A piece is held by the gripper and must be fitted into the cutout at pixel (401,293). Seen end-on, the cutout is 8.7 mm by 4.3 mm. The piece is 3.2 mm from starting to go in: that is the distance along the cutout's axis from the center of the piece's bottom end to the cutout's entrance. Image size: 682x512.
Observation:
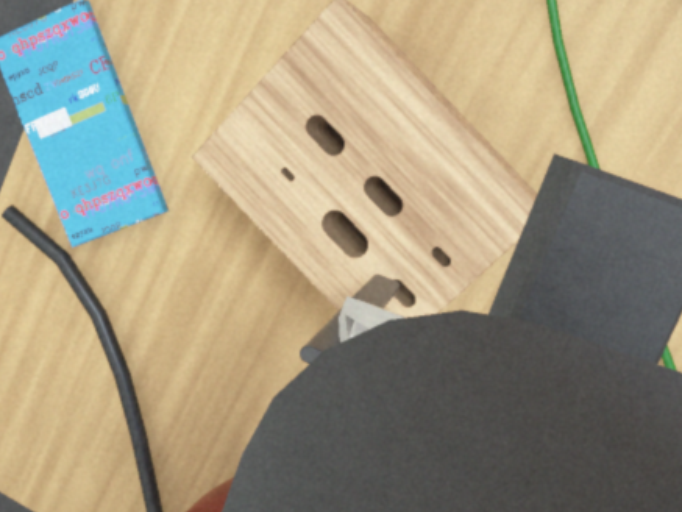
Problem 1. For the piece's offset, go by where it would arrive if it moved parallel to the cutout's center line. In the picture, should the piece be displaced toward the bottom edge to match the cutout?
Yes
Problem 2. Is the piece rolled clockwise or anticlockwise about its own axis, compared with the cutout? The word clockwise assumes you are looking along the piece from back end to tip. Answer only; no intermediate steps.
Anticlockwise
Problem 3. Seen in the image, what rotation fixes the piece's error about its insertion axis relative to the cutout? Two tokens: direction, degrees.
clockwise 26
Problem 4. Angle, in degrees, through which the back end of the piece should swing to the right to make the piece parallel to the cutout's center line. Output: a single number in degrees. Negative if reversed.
1
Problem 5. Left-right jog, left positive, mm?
-4.0 mm
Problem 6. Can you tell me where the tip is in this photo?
(385, 283)
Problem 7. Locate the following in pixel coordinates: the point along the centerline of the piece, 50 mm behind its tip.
(349, 324)
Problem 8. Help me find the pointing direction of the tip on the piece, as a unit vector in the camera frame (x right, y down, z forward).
[0.22, -0.23, 0.95]
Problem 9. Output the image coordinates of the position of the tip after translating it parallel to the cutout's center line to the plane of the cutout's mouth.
(387, 281)
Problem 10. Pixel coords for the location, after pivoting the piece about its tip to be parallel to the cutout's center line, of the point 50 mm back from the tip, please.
(351, 322)
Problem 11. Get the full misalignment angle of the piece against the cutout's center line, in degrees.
1 degree
